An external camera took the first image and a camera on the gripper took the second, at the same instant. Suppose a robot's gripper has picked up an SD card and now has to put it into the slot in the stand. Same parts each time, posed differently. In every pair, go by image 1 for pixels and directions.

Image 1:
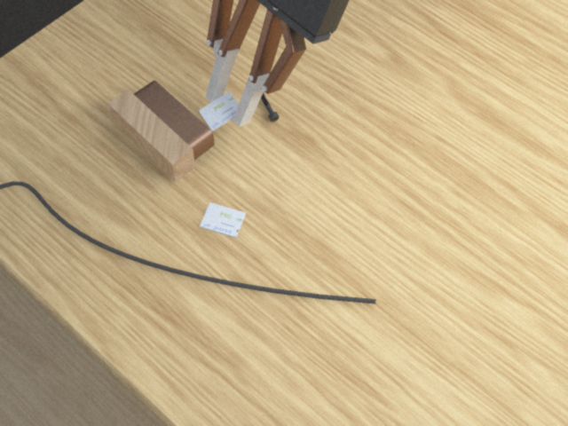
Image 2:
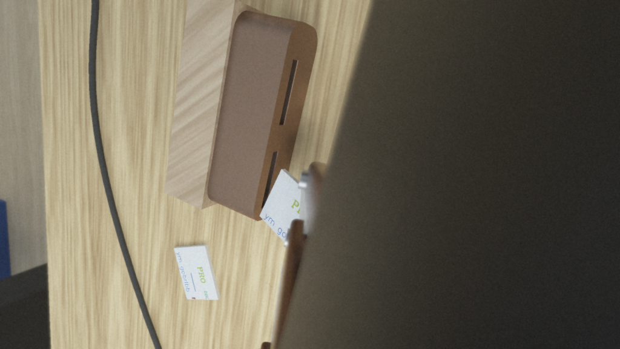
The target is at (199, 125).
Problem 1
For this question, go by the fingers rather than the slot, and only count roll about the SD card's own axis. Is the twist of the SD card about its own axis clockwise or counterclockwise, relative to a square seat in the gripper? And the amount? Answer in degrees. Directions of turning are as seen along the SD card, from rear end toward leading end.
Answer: 2° clockwise
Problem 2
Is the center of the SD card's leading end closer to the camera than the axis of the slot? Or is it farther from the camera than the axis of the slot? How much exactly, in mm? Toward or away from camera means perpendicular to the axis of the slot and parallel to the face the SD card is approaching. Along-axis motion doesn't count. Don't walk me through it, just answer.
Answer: 5 mm closer
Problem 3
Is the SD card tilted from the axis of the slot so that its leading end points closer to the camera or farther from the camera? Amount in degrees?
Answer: 20° farther
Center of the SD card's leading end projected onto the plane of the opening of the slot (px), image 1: (201, 123)

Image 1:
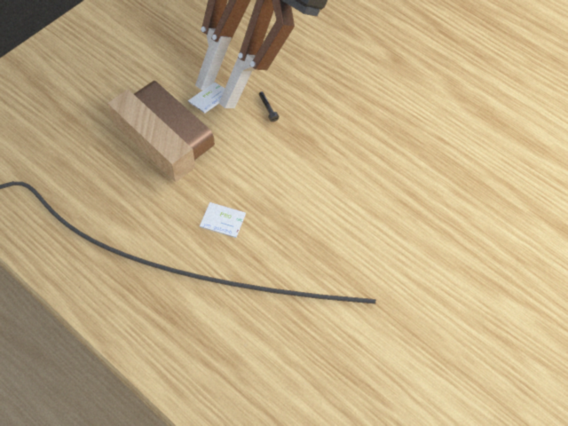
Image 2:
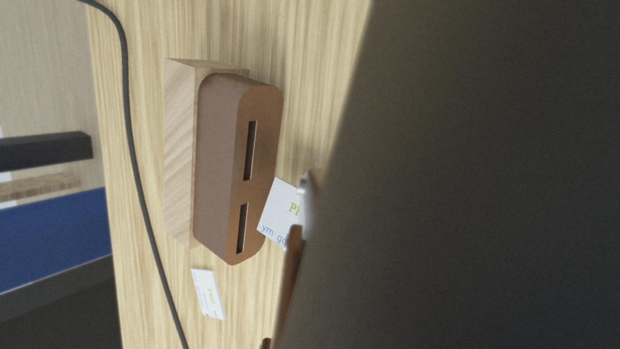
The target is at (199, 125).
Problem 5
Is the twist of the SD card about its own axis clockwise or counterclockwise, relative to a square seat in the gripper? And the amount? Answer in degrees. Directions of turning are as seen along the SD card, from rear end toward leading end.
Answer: 9° clockwise
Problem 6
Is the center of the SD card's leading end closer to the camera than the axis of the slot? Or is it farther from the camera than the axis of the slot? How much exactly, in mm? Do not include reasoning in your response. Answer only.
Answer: 11 mm farther
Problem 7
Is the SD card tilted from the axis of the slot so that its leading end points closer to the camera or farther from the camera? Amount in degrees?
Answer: 1° farther
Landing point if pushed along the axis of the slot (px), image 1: (186, 114)

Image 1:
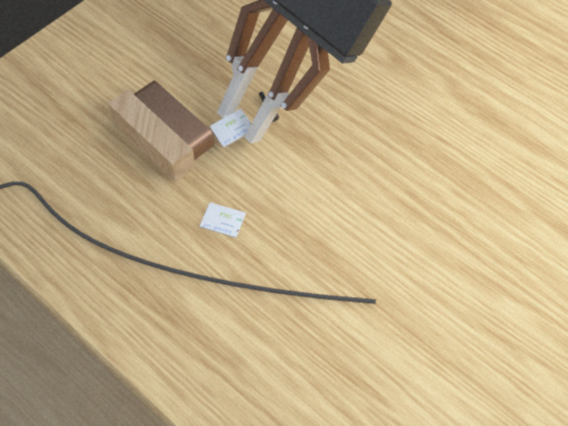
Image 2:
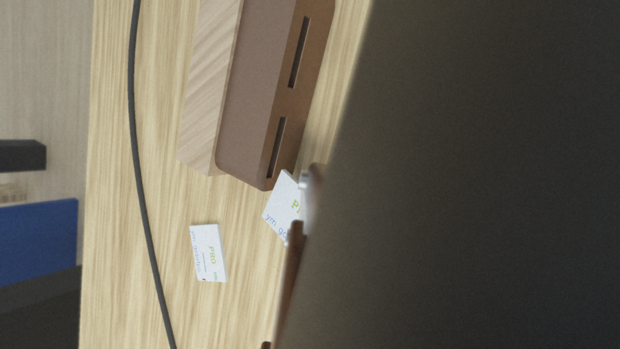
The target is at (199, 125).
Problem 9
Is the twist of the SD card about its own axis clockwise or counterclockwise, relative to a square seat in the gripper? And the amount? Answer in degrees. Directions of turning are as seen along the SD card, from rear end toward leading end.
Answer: 1° clockwise
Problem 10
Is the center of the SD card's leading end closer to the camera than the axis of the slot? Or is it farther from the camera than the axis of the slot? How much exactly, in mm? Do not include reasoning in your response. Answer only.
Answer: 9 mm closer
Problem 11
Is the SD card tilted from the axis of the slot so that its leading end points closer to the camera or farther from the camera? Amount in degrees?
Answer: 14° farther
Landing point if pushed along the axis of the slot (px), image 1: (214, 138)
